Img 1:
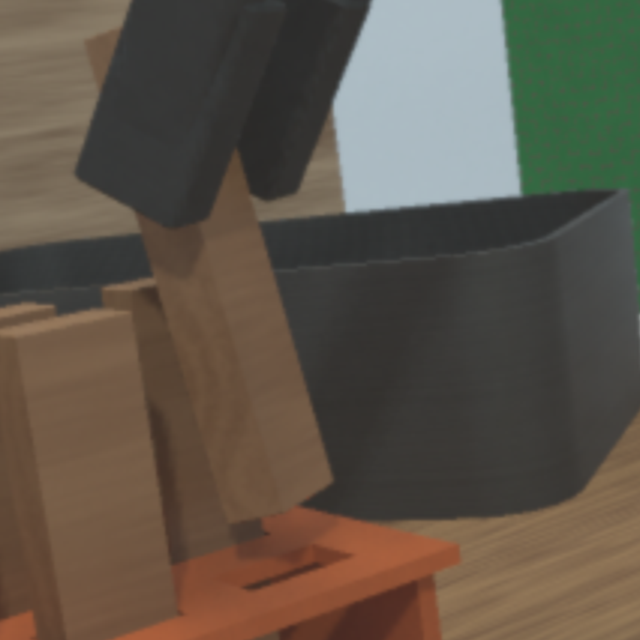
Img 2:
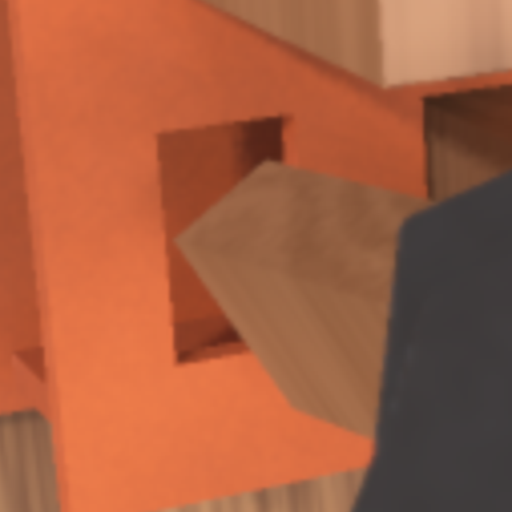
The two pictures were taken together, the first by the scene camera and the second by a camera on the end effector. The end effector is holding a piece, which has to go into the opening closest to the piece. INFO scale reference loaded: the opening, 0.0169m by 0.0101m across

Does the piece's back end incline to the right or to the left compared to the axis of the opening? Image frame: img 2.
right
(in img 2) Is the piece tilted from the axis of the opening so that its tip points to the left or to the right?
left
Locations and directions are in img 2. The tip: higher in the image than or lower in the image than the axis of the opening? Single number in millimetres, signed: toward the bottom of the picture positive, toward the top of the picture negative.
1
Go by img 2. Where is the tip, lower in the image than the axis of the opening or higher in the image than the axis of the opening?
lower
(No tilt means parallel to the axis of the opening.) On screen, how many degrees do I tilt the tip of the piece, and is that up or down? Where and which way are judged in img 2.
4.2°, up
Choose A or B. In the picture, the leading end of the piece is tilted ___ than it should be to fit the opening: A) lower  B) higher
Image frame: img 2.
A
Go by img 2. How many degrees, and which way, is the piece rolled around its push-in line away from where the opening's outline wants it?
29.2° counterclockwise.
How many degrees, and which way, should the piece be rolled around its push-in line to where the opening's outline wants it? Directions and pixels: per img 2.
29.2° clockwise.
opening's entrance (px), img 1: (283, 566)
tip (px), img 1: (282, 503)
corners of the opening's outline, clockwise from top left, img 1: (209, 578), (312, 543), (357, 555), (252, 591)
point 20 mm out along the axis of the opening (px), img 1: (263, 420)
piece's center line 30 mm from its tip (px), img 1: (217, 284)
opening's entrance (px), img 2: (235, 240)
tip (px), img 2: (278, 285)
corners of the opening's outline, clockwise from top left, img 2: (155, 132), (294, 113), (309, 341), (175, 366)
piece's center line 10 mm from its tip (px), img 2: (356, 310)
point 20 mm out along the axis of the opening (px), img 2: (346, 316)
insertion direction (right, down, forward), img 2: [-0.51, -0.29, 0.81]
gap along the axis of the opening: 9 mm
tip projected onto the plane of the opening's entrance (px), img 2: (233, 254)
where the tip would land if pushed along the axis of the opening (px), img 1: (290, 564)
